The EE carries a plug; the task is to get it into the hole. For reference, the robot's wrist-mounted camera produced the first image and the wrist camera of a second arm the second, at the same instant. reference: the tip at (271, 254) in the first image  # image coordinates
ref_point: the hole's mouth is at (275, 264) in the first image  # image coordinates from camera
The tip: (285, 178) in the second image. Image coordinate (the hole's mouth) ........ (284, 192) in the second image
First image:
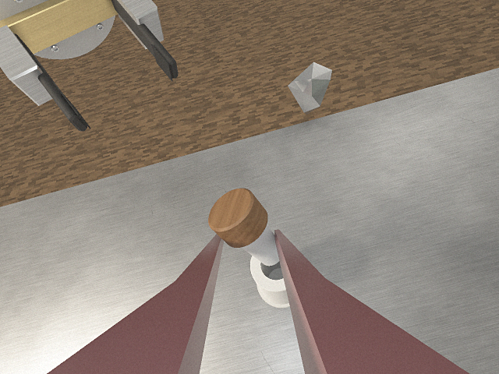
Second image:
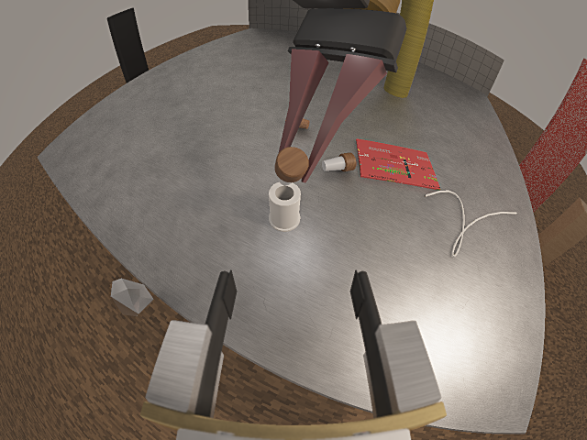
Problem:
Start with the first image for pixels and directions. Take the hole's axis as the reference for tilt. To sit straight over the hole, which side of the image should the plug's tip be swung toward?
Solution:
Left

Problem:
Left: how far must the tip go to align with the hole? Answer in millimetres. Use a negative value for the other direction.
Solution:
-0.6

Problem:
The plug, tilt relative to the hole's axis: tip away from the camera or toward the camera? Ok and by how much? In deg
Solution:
Toward, 20°

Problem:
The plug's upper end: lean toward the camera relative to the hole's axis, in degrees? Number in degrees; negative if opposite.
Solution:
-20

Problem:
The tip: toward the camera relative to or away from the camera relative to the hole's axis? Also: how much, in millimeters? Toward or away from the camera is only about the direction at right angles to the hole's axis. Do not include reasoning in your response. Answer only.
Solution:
Toward, 0.5 mm
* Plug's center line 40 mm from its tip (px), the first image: (232, 211)
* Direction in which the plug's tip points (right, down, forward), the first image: [0.51, 0.65, 0.57]
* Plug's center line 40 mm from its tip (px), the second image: (292, 162)
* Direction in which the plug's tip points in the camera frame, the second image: [-0.16, 0.14, 0.98]
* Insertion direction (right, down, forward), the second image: [-0.03, 0.55, 0.83]
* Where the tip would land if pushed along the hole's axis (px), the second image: (285, 192)
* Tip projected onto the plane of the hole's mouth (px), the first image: (275, 265)

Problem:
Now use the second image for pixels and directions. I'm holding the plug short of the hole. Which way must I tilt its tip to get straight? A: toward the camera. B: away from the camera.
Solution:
A

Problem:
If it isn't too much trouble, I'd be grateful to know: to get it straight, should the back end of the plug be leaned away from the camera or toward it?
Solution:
Away
